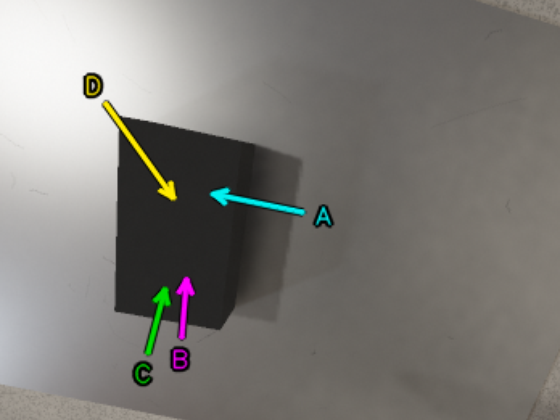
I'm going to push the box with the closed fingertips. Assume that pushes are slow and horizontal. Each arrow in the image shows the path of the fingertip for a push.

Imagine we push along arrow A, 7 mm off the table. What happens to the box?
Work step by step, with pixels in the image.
The push goes from (302, 212) to (213, 194).
In the image, it goes mostly left.
The center of mass is at (186, 226). Projected to the push's height, it's at (191, 224).
The push's line passes above the center of mass.
Pushing left, above the center of mass, turns it counterclockwise.
Answer: It slides, and turns counterclockwise by about 25° (seen from above).
